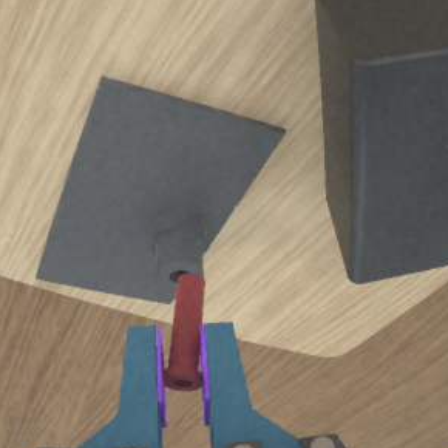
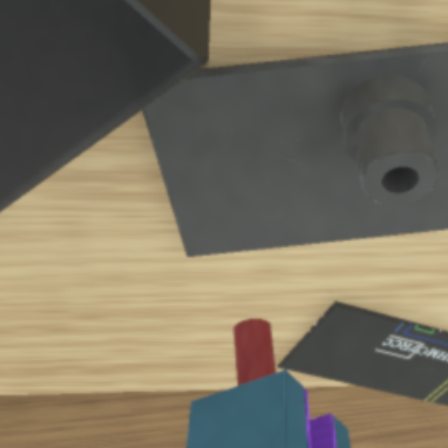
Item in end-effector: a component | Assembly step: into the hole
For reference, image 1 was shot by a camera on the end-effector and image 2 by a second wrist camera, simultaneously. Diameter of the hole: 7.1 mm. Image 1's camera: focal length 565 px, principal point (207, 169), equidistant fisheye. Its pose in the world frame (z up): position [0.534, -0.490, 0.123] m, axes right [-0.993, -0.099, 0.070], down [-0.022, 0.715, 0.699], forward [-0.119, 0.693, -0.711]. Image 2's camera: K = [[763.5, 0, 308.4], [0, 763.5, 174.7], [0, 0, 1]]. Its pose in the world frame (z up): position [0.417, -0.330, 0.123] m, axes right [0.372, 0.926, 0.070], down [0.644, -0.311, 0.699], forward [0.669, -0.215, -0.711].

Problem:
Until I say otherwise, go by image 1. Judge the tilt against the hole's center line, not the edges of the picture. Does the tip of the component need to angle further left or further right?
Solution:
Further left

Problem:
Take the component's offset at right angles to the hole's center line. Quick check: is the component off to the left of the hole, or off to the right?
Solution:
It's off to the right.

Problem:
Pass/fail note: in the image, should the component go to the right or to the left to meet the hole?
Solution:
To the left

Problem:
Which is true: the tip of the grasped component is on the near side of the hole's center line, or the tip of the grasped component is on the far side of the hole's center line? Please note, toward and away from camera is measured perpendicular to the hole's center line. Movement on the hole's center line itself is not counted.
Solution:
near side
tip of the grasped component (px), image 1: (191, 281)
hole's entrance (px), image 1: (180, 276)
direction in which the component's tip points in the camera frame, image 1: [0.06, -0.70, 0.71]
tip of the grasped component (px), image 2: (252, 327)
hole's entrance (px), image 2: (400, 180)
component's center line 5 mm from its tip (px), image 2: (254, 353)
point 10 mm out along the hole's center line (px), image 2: (408, 219)
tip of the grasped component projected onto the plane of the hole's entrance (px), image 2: (250, 229)
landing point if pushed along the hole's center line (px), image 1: (187, 210)
